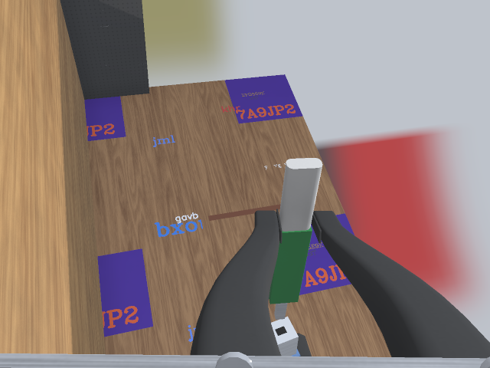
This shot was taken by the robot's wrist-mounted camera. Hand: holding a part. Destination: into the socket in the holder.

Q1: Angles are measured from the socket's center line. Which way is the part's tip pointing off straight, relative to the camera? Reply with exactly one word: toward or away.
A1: toward
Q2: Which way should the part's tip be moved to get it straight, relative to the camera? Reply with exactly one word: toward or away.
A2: away
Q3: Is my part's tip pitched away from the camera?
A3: No.
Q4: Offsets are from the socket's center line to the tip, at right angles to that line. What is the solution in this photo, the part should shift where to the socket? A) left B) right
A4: B
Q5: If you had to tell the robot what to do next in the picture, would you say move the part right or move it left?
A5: I'd say move it right.
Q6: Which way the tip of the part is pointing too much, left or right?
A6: It points too much to the left.
